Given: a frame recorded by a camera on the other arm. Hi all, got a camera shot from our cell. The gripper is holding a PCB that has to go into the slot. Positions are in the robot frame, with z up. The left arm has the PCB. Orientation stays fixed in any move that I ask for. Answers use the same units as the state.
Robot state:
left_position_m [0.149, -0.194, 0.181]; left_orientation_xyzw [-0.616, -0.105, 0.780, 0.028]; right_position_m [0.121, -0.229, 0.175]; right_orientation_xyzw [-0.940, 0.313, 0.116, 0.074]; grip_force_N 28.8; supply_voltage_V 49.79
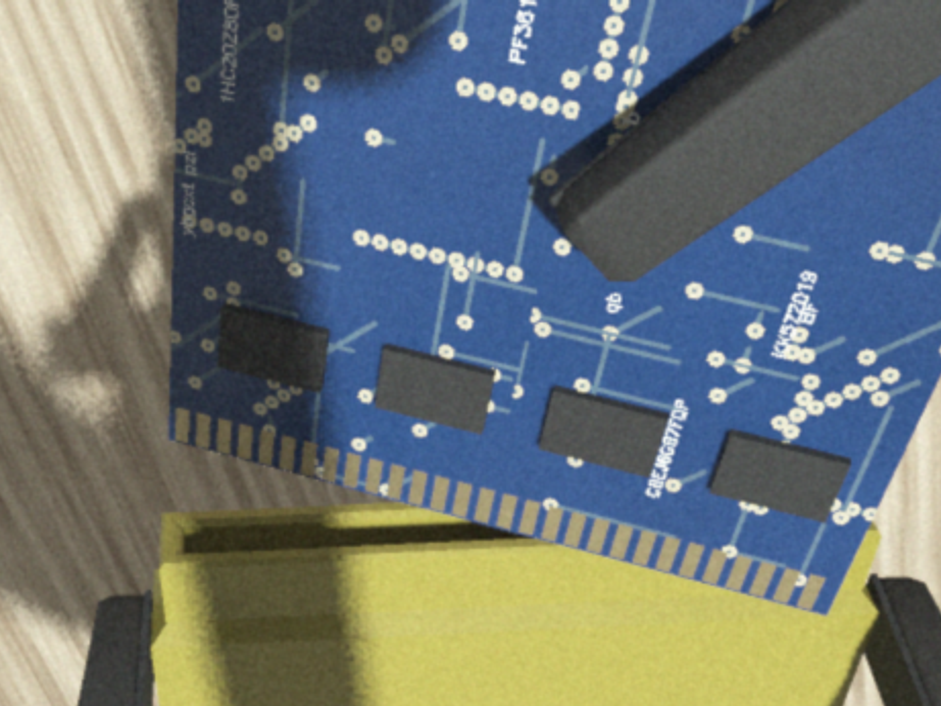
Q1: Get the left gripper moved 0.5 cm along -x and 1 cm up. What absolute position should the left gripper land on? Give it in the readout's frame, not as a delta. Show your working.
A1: Now at [0.149, -0.194, 0.181]
Move by [-0.005, 0.000, 0.010]
x: 0.149 - 0.005 = 0.144
y: -0.194 + 0.000 = -0.194
z: 0.181 + 0.010 = 0.191
Answer: [0.144, -0.194, 0.191]
